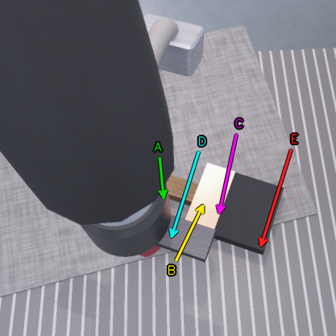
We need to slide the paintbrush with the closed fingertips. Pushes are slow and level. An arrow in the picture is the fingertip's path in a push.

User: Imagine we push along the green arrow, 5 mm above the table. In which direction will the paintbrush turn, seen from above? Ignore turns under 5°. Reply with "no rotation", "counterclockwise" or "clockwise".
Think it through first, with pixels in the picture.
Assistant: The push goes from [159, 158] to [163, 197].
In the picture, it goes mostly down.
The center of mass is at [204, 198].
The push's line passes left of the center of mass.
Pushing down, left of the center of mass, turns it counterclockwise.
Answer: counterclockwise
